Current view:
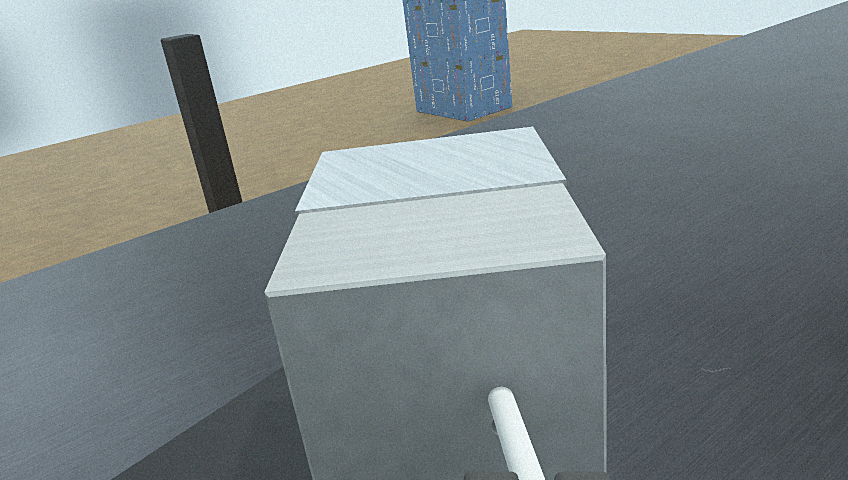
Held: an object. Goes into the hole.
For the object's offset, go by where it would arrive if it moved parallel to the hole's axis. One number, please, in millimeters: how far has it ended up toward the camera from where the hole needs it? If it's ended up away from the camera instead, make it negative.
+8.9 mm

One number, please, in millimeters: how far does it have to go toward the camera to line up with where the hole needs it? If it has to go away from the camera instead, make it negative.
-8.9 mm

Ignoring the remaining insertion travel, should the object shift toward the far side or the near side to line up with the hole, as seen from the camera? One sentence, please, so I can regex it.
It should shift toward the far side.

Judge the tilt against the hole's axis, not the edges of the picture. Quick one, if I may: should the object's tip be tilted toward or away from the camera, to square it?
Toward

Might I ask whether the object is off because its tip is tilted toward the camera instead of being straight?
No

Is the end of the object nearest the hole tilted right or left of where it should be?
left

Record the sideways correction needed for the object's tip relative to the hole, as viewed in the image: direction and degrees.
Right, 4.3°
